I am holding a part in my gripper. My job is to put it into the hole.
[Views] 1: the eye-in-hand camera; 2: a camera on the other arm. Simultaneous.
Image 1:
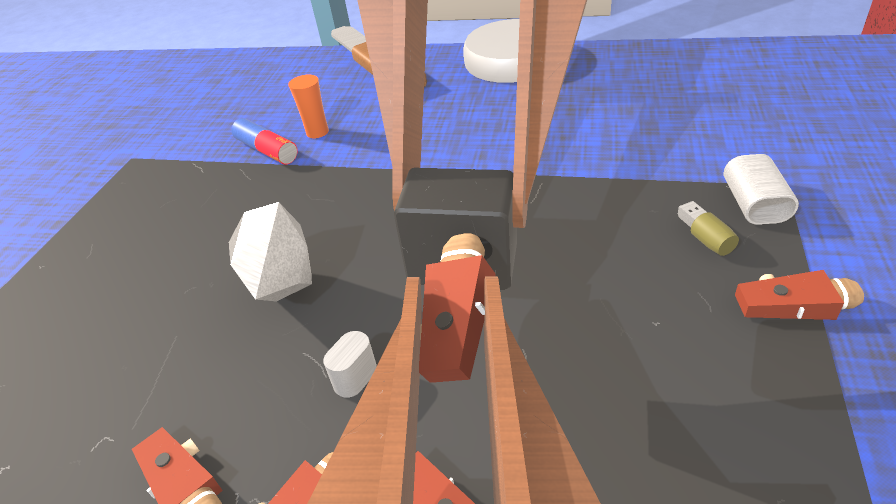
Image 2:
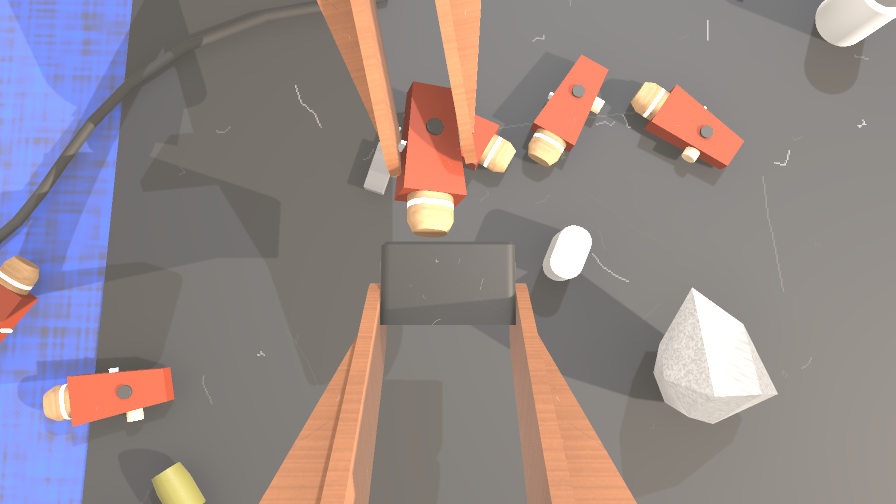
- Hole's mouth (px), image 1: (469, 248)
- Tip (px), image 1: (465, 241)
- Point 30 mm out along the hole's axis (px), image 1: (453, 319)
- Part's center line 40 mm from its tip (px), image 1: (447, 357)
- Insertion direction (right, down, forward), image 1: [0.17, -0.69, 0.71]
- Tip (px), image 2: (430, 233)
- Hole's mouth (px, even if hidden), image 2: (429, 247)
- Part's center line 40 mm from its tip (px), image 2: (429, 106)
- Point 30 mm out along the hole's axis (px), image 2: (430, 147)
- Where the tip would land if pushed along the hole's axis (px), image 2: (430, 245)
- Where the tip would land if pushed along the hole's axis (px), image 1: (466, 233)

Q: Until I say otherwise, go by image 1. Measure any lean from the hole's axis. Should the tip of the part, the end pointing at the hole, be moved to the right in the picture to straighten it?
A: Yes

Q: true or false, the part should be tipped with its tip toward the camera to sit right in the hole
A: false

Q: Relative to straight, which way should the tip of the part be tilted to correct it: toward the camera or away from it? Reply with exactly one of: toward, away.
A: away

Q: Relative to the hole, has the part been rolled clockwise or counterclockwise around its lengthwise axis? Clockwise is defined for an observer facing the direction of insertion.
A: Counterclockwise

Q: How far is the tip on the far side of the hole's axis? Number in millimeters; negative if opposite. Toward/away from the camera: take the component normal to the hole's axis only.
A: -6

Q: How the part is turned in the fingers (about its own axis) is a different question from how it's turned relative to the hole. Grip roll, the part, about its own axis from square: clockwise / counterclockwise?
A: Counterclockwise
